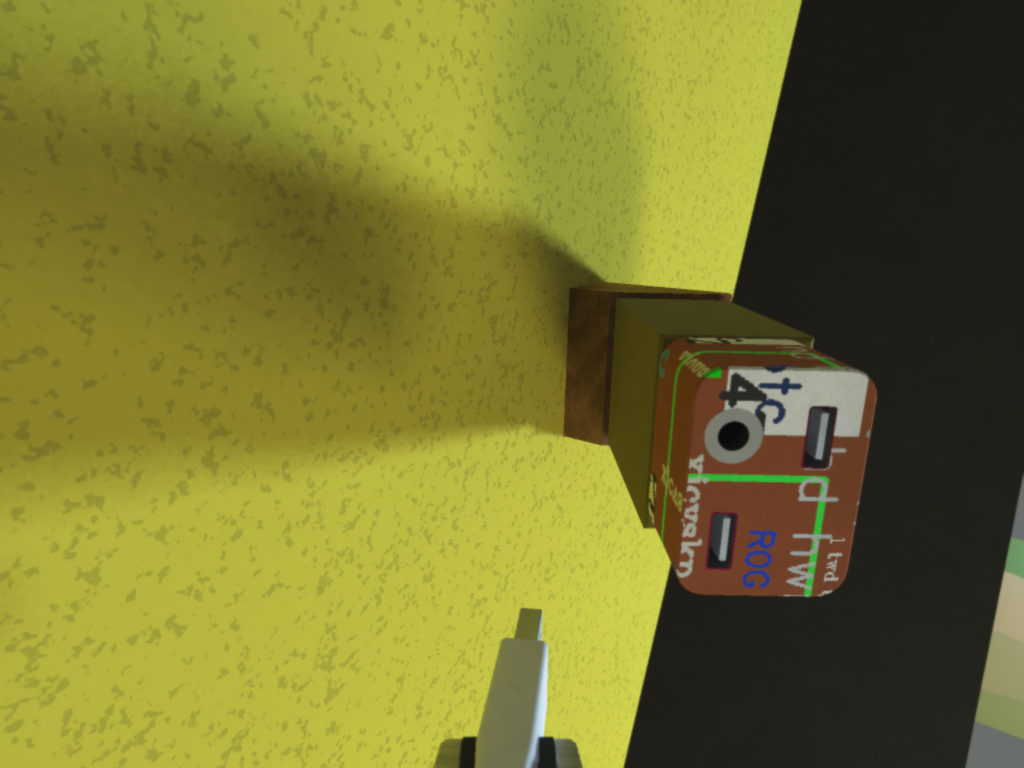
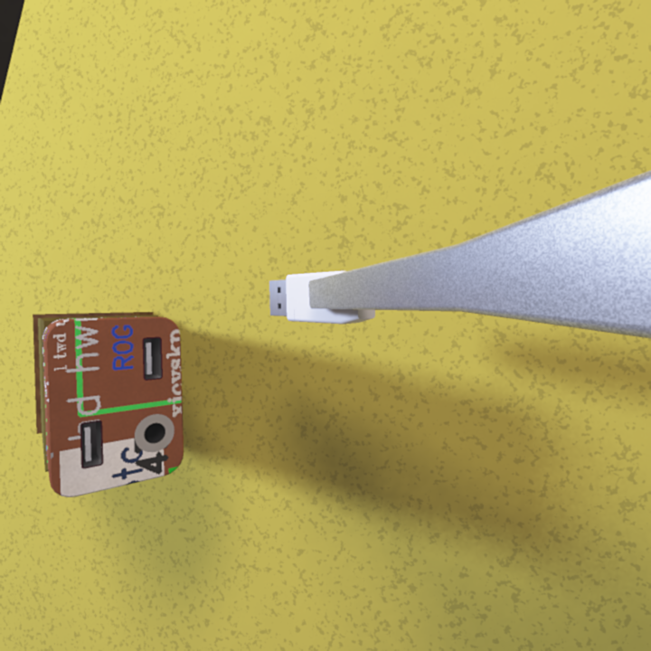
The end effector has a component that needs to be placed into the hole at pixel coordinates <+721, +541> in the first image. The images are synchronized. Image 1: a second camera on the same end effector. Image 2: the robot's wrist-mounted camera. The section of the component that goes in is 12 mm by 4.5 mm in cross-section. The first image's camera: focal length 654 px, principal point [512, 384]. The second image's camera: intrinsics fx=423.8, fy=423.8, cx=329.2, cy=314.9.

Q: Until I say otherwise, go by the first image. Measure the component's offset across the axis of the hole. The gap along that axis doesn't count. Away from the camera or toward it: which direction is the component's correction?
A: Toward the camera.
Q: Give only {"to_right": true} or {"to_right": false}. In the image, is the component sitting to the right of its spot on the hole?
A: {"to_right": false}
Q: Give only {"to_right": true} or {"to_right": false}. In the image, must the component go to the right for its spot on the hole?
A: {"to_right": true}
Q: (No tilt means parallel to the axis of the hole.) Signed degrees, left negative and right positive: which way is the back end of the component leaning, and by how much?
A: -7°
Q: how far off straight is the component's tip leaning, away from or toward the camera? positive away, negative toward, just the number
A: +4°
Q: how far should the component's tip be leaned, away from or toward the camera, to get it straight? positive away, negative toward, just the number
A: -4°
